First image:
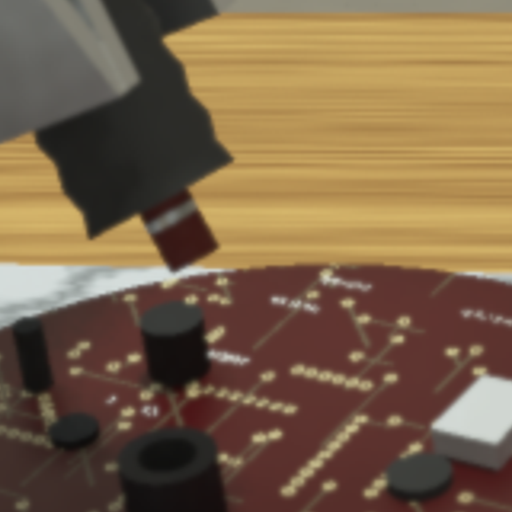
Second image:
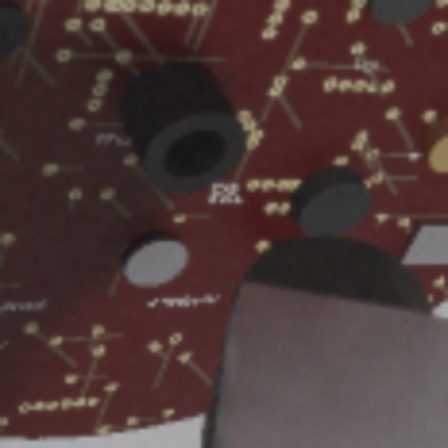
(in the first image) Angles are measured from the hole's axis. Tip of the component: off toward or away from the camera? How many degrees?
Toward, 27°
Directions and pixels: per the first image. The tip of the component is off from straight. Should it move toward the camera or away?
away
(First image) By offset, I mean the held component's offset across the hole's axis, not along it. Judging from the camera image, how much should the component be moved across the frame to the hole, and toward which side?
5 mm toward the left
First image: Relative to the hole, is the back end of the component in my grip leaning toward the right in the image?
No
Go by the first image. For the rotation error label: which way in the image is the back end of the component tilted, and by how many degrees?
Left, 19°
